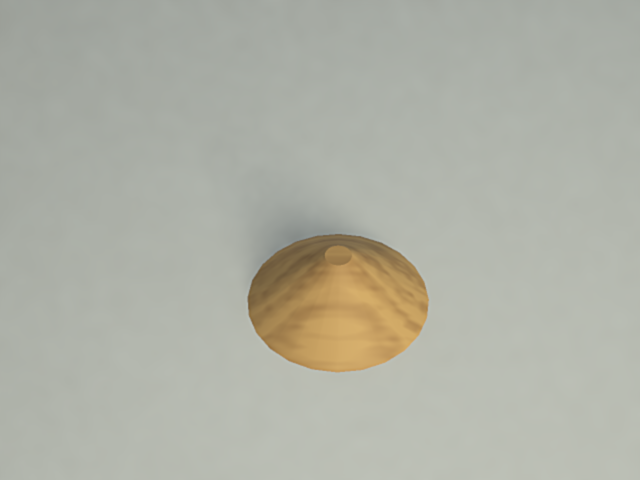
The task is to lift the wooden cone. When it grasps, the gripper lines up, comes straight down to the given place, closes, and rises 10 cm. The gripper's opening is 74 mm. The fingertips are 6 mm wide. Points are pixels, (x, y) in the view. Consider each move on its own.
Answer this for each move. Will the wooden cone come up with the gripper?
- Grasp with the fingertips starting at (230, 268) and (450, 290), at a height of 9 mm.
No.
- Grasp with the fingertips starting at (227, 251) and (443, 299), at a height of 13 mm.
No.
